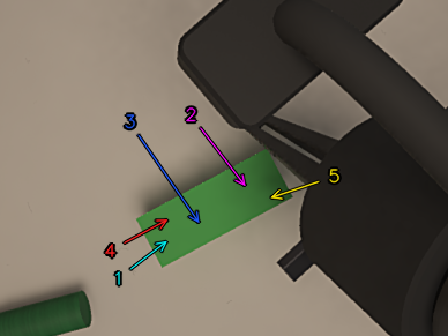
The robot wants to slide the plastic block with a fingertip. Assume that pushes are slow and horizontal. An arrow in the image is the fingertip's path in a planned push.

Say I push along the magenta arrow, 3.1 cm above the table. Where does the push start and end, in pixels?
From (200, 128) to (244, 184)

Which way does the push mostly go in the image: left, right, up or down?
down

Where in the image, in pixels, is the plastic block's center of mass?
(213, 206)

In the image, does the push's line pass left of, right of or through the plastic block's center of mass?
Right of it

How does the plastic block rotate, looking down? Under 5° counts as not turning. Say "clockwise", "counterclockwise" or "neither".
clockwise
